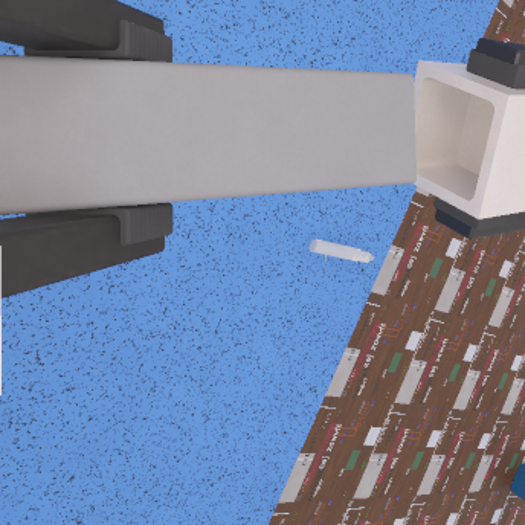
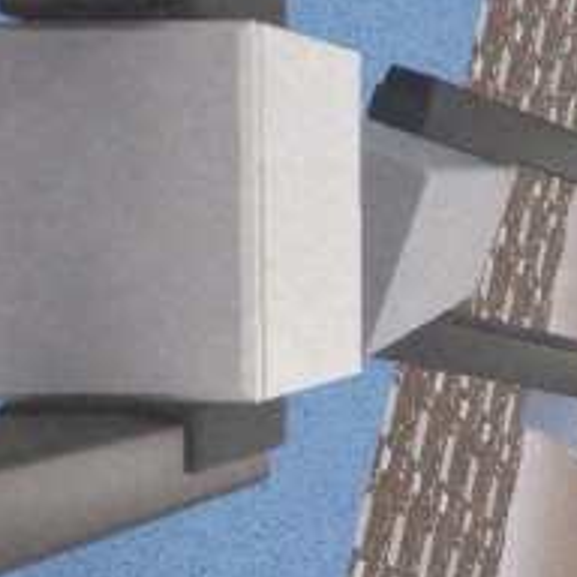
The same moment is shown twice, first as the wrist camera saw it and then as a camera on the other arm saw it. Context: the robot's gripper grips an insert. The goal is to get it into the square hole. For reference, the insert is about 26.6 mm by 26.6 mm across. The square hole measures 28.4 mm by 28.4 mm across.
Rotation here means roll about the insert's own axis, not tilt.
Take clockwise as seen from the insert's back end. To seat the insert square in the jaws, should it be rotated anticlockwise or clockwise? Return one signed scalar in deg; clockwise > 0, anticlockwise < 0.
-0.2
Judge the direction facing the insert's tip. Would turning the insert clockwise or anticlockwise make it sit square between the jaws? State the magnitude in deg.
0.2° clockwise
